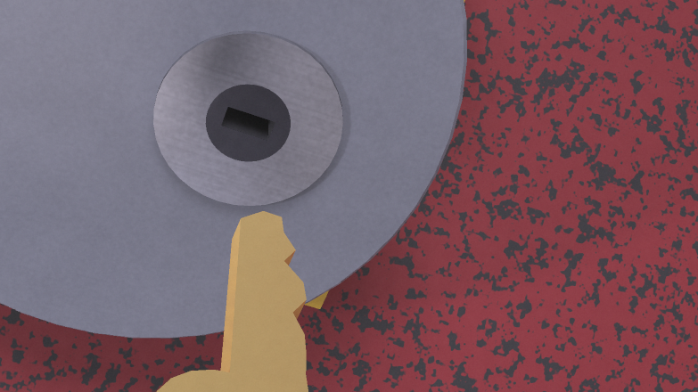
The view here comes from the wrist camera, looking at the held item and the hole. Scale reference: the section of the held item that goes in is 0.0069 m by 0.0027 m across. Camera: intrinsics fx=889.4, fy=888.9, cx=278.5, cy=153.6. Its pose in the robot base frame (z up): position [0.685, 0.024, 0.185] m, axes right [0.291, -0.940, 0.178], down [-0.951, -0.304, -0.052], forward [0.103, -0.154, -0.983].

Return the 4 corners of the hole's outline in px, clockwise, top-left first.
(228, 106), (275, 122), (267, 140), (221, 125)

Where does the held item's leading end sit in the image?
(268, 224)

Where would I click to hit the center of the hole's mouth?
(248, 123)

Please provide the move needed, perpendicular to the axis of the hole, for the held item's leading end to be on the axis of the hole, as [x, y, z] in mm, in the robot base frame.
[-6.8, 0.8, -4.1]

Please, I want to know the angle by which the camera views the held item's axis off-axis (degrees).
31

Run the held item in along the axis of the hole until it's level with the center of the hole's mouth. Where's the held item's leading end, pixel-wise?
(270, 79)

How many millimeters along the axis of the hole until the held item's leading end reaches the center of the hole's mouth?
41.5 mm

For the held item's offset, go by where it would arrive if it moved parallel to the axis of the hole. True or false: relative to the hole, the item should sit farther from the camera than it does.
True

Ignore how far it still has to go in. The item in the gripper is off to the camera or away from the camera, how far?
To the camera, 7.4 mm.

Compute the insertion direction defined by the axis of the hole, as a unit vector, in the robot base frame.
[0.52, 0.00, -0.86]

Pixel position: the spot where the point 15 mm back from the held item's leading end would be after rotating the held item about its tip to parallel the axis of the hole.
(266, 308)

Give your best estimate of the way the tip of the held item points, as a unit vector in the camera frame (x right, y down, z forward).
[0.00, -0.45, 0.89]
